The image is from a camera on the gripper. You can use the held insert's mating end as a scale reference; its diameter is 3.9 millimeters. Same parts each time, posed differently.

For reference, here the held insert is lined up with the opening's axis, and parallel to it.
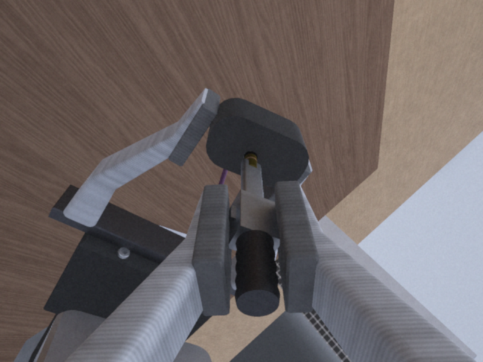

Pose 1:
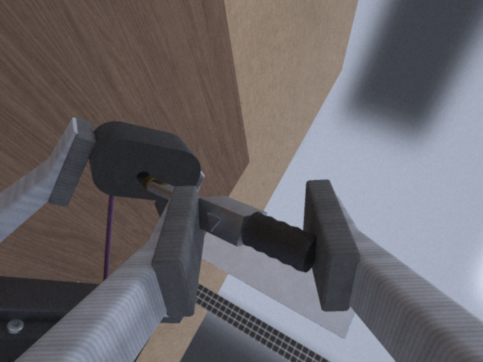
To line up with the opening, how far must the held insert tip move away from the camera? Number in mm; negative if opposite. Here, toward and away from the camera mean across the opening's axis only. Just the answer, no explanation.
1.6
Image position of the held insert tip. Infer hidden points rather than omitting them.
(145, 181)
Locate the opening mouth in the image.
(143, 177)
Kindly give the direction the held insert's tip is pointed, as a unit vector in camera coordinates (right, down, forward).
[-0.80, -0.28, 0.53]
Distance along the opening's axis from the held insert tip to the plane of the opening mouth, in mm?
5.6 mm

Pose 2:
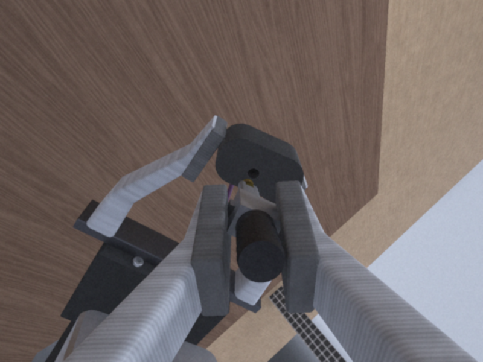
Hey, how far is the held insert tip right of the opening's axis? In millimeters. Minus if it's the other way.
-2.3
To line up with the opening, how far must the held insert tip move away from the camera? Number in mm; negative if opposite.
3.2
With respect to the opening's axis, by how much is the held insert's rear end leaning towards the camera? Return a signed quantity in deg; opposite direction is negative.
15
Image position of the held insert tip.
(247, 183)
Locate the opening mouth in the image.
(253, 173)
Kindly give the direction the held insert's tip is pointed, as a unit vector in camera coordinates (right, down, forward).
[-0.03, -0.24, 0.97]
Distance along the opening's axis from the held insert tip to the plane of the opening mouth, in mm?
13.0 mm

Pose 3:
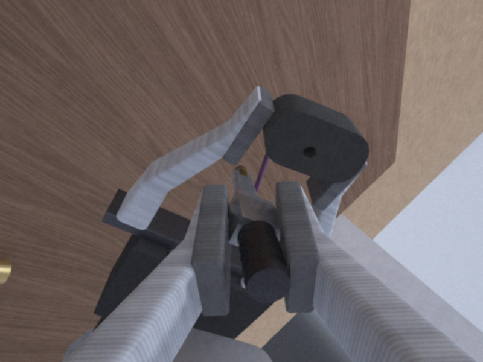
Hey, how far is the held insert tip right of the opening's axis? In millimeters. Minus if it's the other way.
-22.4
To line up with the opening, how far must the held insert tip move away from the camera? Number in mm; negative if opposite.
-1.4
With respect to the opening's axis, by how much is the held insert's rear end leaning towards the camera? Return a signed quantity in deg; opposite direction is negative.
8
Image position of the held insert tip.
(240, 169)
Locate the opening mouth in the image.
(309, 152)
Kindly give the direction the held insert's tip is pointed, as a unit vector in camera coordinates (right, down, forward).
[-0.10, -0.41, 0.90]
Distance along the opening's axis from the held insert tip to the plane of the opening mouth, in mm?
0.4 mm

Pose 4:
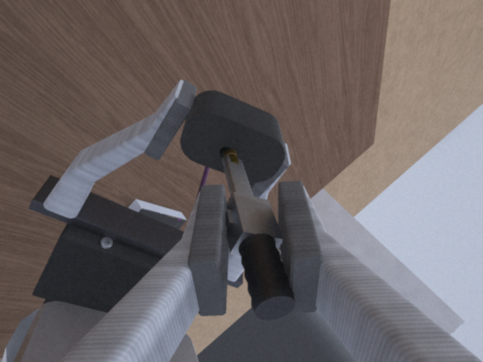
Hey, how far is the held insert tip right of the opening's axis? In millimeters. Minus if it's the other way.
1.1
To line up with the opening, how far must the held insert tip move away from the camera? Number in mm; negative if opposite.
0.4
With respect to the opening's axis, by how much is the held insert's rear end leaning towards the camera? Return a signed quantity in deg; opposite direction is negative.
1
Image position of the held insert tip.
(229, 152)
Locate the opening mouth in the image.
(225, 152)
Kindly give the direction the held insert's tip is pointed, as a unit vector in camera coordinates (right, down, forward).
[-0.19, -0.61, 0.77]
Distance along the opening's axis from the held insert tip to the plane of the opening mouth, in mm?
0.4 mm

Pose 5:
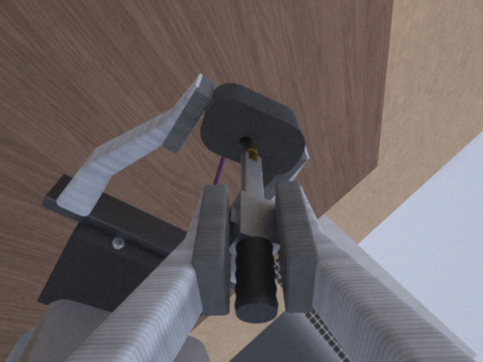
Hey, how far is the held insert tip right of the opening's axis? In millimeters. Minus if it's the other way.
1.5
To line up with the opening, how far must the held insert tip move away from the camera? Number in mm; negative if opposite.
-1.6
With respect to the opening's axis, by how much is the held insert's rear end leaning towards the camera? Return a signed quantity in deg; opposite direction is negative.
-7
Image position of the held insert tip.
(250, 148)
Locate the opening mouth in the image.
(245, 142)
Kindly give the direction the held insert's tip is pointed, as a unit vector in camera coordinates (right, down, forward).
[0.00, -0.65, 0.76]
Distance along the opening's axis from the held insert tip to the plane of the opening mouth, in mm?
1.1 mm
